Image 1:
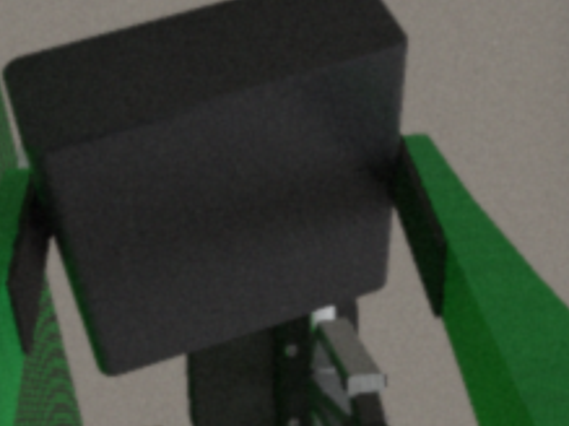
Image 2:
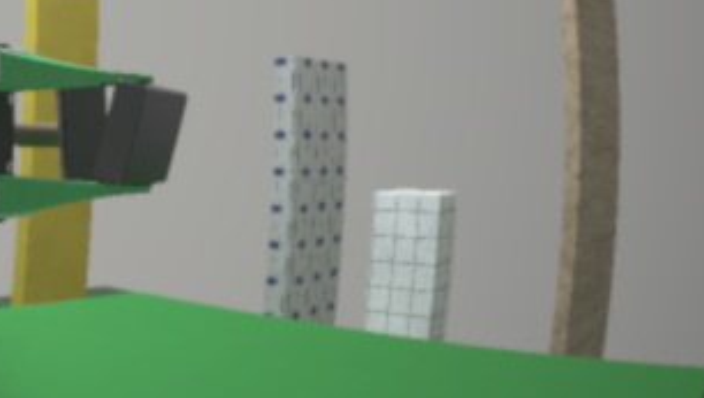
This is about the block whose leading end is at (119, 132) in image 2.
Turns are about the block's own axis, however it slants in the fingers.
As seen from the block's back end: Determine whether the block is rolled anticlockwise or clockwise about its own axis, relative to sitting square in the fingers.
Anticlockwise
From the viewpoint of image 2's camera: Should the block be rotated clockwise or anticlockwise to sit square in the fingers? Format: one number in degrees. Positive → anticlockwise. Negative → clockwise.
15
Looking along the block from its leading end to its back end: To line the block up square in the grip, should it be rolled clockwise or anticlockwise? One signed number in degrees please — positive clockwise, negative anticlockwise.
-15
